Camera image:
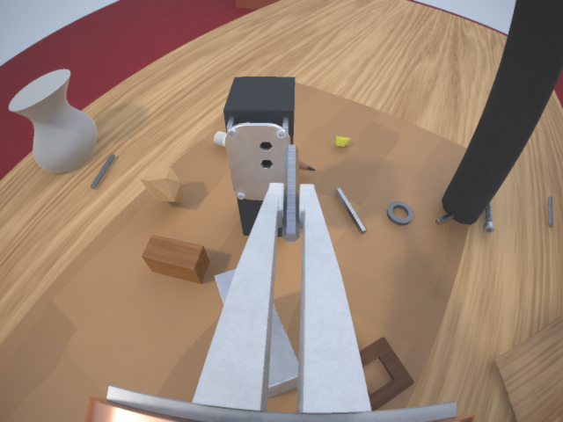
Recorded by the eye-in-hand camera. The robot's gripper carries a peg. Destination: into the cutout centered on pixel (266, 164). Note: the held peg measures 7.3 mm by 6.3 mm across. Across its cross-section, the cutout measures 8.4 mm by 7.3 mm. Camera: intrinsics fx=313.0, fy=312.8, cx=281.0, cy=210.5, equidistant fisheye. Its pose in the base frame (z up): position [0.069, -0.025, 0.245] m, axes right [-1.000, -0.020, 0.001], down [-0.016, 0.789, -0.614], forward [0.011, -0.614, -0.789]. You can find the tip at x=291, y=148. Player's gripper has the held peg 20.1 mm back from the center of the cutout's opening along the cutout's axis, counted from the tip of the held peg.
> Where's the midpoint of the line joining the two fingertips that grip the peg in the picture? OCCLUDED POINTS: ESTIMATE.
x=291, y=193
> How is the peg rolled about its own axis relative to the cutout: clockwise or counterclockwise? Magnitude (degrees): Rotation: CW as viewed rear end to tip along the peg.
Hard to tell from this view: probably between 5° clockwise and 25° counterclockwise. I'd look again from closer, or from another side.
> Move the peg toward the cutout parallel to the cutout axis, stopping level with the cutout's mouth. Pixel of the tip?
x=292, y=126
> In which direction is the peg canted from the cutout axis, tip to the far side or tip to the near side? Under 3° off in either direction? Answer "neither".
neither
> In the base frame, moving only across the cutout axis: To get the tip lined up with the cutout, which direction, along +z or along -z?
-z
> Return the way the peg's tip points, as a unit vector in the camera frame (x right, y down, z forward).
[0.03, -0.78, 0.63]
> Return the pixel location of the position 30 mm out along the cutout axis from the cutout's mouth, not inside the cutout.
x=263, y=199
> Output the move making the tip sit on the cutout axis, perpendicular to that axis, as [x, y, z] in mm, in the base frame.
[15.7, -0.4, -31.0]
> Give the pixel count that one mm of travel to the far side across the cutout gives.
1.1
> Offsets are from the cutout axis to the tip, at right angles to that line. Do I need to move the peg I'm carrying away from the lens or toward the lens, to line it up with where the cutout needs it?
I need to move it away from the lens.
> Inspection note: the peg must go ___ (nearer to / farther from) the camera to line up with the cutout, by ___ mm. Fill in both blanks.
Farther from, 32 mm
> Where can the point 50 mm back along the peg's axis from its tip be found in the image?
x=290, y=225
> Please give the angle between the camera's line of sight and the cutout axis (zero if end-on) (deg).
44°
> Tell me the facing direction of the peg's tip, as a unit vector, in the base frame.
[-0.01, -1.00, -0.02]
